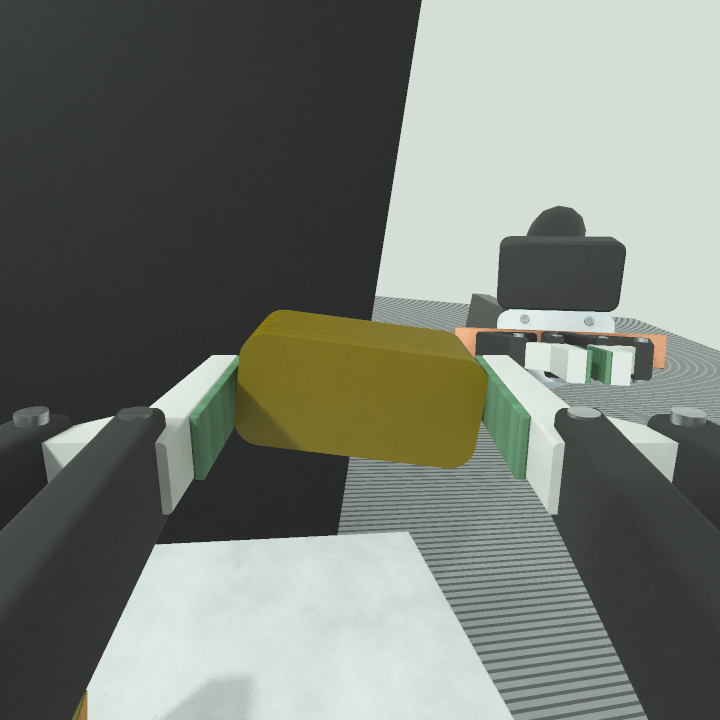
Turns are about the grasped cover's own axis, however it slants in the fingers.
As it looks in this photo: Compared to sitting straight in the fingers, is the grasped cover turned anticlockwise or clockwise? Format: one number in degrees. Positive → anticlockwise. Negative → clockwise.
-7.6
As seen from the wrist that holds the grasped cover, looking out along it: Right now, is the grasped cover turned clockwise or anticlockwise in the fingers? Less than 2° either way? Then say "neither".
clockwise
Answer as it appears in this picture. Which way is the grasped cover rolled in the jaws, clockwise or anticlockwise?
clockwise
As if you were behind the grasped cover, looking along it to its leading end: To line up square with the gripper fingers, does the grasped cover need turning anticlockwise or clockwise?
anticlockwise
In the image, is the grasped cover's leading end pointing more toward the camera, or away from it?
away
